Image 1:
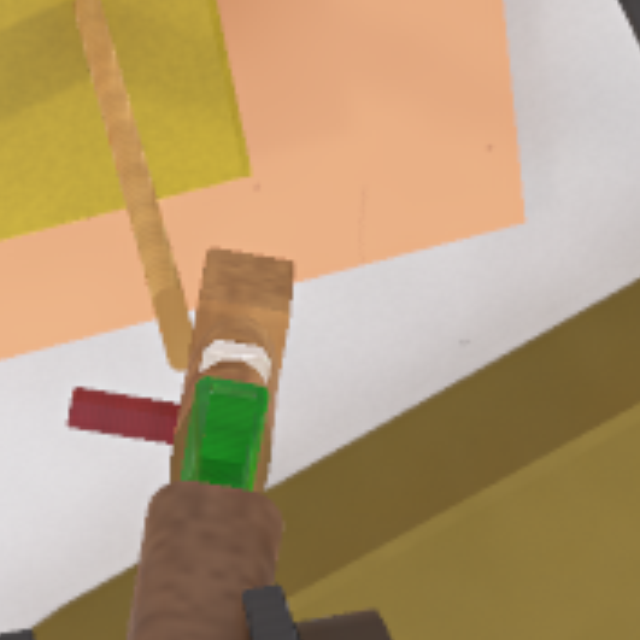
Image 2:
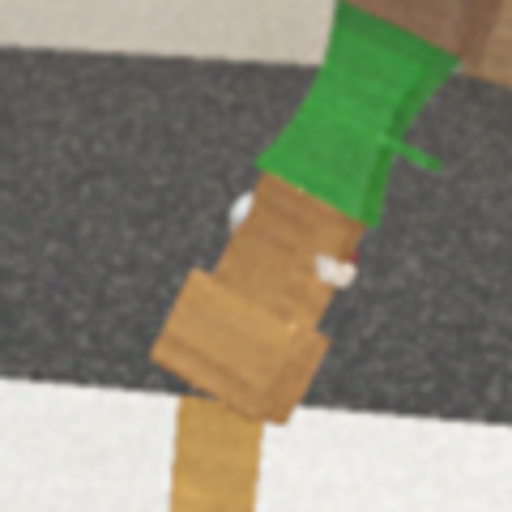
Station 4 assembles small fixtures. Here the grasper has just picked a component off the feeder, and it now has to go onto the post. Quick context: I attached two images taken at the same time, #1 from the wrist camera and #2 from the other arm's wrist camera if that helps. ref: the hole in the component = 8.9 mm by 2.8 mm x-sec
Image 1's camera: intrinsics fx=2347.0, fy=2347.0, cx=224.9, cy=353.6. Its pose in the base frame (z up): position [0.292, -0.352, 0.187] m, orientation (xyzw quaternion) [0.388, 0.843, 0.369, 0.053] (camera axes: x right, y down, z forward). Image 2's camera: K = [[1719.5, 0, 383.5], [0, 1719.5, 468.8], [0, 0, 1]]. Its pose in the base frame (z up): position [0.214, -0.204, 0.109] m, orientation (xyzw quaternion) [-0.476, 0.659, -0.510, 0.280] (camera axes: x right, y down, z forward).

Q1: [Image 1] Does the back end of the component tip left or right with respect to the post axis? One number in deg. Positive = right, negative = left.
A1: -11
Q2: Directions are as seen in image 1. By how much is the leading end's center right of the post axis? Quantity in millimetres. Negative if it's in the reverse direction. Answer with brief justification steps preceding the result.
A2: Leading end at [238, 330], post at [176, 330]
Gap along the axis ≈ 2.5 mm
Pushed straight on, it lands at [231, 307]
Its miss has a component of 59.2 px right
Scale that way ≈ 13.72 px/mm
Offset = 59.2 / 13.72 = 4.3 mm
Final answer: 4.3
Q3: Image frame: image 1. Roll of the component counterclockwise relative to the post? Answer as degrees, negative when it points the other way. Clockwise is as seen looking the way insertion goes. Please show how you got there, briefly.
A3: Across its leading end, its midline runs from [194, 322] to [282, 337]
Matched to the post, that would run from [195, 336] to [282, 323]
So it's rolled about 19° clockwise
Final answer: -19
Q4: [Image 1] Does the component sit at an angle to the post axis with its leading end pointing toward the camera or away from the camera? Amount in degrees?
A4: 19° away
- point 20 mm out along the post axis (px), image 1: [230, 526]
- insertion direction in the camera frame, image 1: [-0.20, -0.66, 0.72]
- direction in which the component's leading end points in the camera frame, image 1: [0.07, -0.45, 0.89]
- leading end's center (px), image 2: [217, 393]
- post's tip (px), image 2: [221, 406]
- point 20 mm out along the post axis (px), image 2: [240, 191]
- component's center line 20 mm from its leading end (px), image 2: [317, 191]
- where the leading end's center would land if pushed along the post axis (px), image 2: [215, 420]
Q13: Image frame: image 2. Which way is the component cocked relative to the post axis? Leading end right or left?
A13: left
